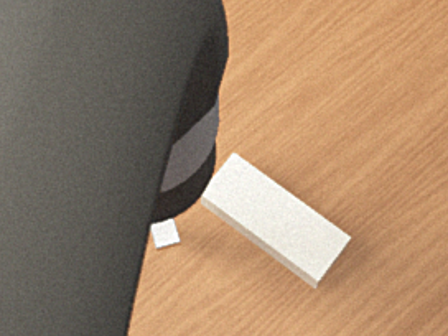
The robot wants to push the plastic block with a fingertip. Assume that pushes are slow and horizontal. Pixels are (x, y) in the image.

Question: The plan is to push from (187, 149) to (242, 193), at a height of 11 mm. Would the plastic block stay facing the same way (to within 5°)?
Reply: Yes
